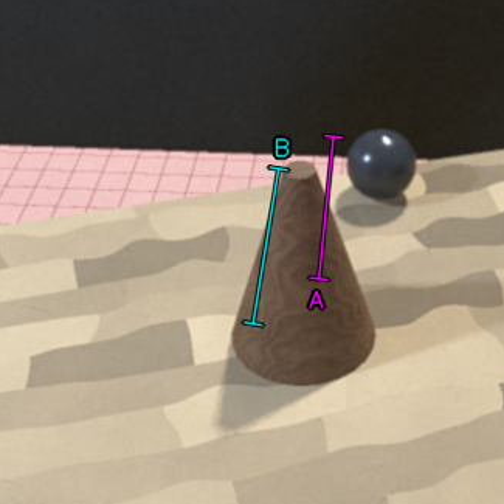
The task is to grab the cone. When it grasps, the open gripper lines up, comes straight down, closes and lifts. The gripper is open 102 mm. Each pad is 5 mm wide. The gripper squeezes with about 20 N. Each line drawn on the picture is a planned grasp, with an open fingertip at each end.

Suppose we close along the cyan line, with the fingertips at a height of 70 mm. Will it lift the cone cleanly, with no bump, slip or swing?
No
